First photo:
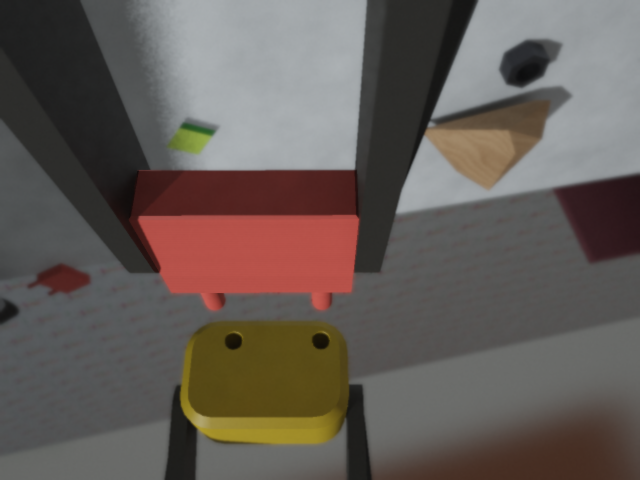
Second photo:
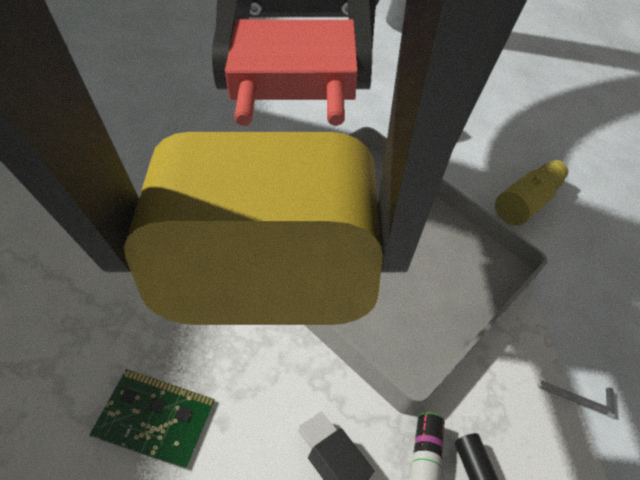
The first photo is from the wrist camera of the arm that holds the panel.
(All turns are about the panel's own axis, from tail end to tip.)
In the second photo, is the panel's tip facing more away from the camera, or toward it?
Toward

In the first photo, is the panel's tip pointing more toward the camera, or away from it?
Away
